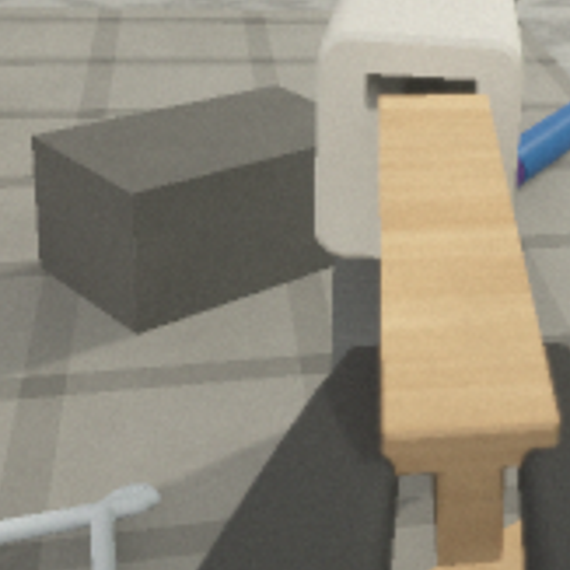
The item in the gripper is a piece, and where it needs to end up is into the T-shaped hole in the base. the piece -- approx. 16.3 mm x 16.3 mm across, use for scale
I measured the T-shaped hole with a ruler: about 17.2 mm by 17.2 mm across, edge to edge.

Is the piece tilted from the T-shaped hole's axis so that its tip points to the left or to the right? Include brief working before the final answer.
Tip at (433, 142)
50 mm back along its center line: (451, 312)
If it were straight, that would be at (421, 292)
The difference has a component of 32.1 px to the right
At about 8.5 px/mm, that's 32.1 / 8.5 = 3.8 mm
Its tail end leans asin(3.8 / 50) = 4° that way, so its tip points to the left
Answer: left
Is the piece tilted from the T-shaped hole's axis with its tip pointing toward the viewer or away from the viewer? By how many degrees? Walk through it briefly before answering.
If it were straight, the piece would be seen about 21° from end-on
It's seen about 24° from end-on
Its tail end leans 24 - 21 = 3° away from the viewer, so its tip points toward the viewer
Answer: toward, 3°
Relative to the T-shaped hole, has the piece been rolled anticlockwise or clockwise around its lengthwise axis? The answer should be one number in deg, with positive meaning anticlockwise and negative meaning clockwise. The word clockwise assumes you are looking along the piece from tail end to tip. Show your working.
Across its tip, its midline runs from (382, 143) to (483, 142)
Matched to the T-shaped hole, that would run from (382, 141) to (482, 143)
So it's rolled about 2° anticlockwise
Answer: 2
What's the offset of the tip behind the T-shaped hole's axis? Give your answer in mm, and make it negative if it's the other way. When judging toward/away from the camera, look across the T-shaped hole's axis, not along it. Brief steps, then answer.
Tip at (433, 142), T-shaped hole at (419, 128)
Gap along the axis ≈ 4.8 mm
Pushed straight in, it lands at (434, 132)
Its miss has a component of 2.5 px away from the viewer
Scale that way ≈ 5.92 px/mm
Offset = 2.5 / 5.92 = 0.4 mm
Answer: 0.4
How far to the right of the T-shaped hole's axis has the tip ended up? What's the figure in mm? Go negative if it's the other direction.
2.3
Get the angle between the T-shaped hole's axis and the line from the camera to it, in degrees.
20°
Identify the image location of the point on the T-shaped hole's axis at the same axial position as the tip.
(418, 139)
